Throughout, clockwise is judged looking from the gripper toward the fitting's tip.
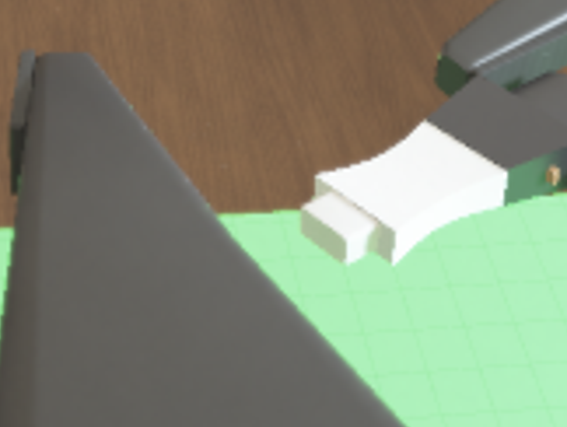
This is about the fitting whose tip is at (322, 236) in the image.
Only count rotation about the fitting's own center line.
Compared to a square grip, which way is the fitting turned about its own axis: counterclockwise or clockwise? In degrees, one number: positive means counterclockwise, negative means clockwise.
-8
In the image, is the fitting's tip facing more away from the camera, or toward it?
Toward
